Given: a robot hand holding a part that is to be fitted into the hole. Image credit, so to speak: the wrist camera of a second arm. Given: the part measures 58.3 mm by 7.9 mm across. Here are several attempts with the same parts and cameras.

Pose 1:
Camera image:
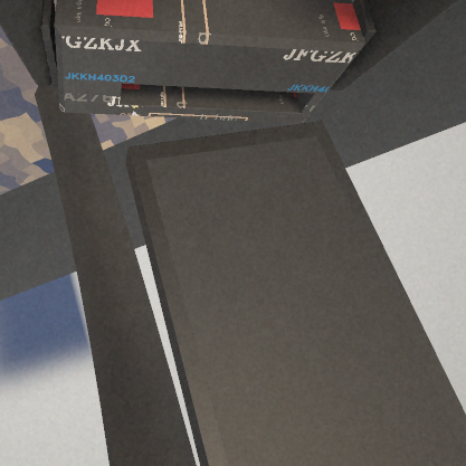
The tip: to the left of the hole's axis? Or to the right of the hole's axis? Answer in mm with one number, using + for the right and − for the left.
1.2
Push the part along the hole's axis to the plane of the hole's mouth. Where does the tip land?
x=217, y=90

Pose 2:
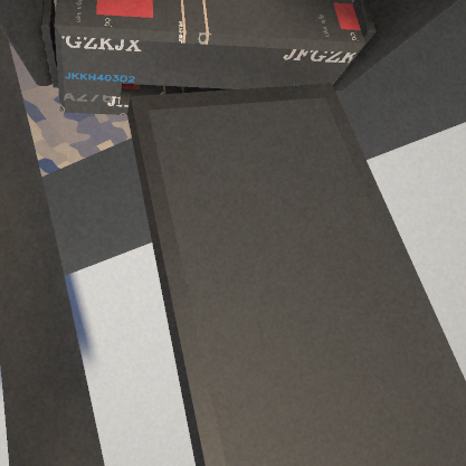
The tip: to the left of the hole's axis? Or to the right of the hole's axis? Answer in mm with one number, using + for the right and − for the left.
4.2
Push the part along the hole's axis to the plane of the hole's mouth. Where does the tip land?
x=226, y=72

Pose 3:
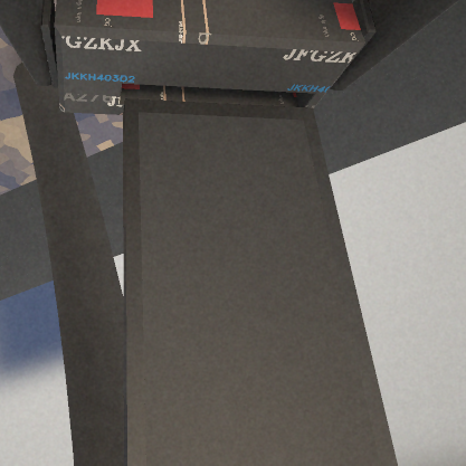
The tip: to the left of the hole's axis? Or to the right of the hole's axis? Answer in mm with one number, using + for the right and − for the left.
0.0
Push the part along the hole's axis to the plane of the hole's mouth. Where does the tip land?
x=215, y=99

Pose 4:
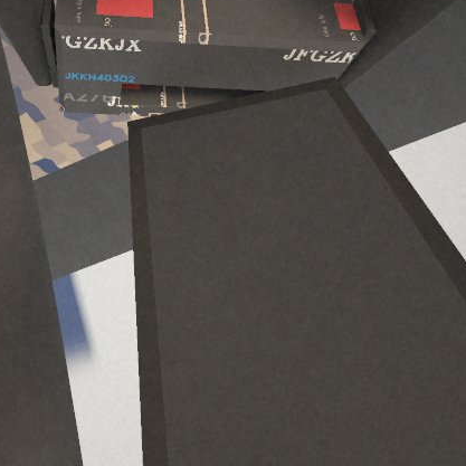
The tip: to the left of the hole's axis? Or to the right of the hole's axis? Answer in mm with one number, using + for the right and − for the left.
3.3
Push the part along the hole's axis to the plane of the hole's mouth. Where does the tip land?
x=224, y=82

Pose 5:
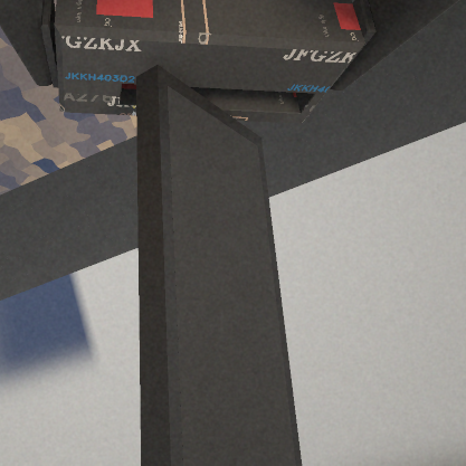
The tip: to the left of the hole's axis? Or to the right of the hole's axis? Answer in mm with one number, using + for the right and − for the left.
-3.1
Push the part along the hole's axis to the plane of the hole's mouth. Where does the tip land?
x=205, y=104

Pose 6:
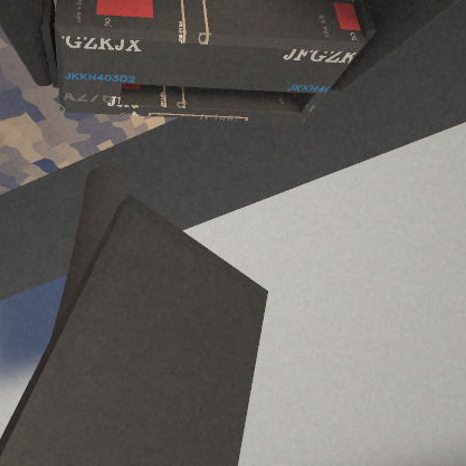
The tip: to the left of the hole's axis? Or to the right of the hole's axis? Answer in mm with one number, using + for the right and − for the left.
-11.1
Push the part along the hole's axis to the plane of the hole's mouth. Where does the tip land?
x=186, y=147
